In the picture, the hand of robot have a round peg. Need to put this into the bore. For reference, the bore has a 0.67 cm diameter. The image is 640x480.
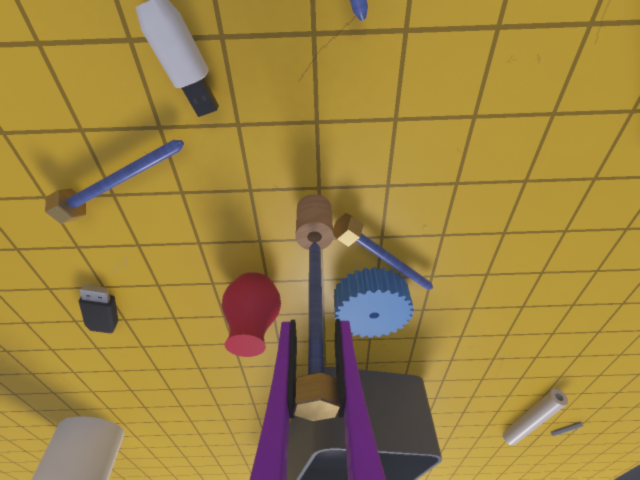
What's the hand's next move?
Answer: Move the round peg 1 mm closer to the camera. Then slide it straight in.
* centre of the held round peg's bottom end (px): (314, 243)
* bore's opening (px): (314, 237)
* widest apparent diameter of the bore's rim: 15 px
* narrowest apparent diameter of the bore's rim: 11 px
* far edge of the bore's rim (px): (314, 242)
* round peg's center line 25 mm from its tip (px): (315, 287)
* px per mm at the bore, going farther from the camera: 1.7
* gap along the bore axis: 4 mm
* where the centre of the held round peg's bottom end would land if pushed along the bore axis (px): (314, 238)
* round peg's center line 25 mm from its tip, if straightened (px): (315, 287)
